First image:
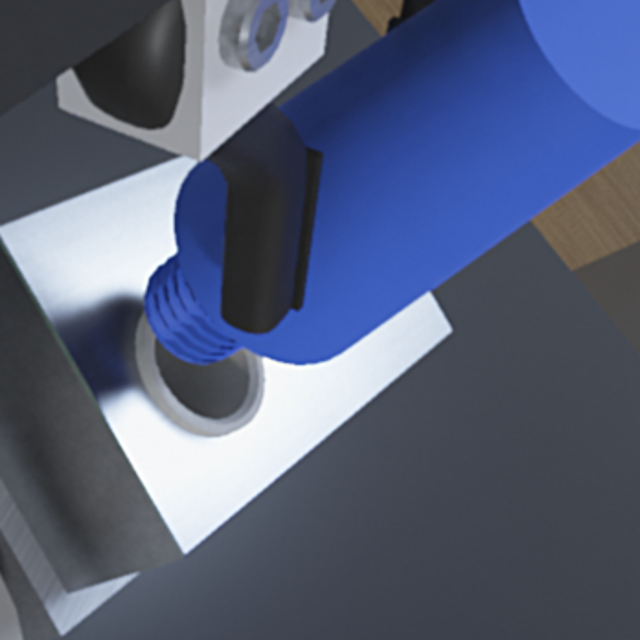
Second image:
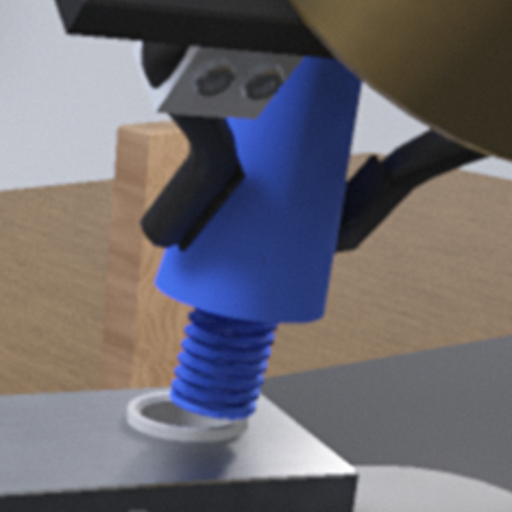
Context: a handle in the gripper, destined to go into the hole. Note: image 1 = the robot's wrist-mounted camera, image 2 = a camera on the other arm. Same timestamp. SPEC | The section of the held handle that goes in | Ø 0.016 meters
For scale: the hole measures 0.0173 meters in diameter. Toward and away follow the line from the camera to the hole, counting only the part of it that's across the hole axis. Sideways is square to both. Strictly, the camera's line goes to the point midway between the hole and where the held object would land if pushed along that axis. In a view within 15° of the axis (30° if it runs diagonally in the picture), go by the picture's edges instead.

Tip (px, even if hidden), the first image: (191, 312)
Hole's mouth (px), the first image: (208, 358)
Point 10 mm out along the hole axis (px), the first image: (255, 333)
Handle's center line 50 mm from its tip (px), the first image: (454, 128)
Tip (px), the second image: (211, 404)
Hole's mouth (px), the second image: (188, 410)
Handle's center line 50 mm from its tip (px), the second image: (282, 121)
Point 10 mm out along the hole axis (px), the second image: (193, 358)
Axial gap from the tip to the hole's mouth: 3 mm
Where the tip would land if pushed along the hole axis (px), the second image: (209, 422)
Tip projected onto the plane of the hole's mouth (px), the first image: (176, 320)
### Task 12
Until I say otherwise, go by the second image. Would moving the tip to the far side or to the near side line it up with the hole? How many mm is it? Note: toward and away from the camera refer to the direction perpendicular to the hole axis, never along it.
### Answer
Far side, 6 mm
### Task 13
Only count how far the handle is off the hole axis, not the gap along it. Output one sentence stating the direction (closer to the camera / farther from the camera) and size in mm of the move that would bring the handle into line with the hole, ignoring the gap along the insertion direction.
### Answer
Move it 6 mm farther from the camera.
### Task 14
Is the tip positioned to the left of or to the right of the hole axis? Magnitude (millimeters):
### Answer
Right, 4 mm
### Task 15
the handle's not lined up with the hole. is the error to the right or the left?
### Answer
to the right
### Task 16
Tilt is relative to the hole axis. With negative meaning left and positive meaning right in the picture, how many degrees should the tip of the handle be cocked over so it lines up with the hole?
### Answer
8°
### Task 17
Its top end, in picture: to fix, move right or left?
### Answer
left
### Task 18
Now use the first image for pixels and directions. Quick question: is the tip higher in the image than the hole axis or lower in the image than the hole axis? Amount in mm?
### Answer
Higher, 7 mm
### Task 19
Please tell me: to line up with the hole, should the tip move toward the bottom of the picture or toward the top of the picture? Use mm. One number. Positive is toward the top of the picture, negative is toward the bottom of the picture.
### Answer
-7
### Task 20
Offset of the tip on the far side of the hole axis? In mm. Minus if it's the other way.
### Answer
-2
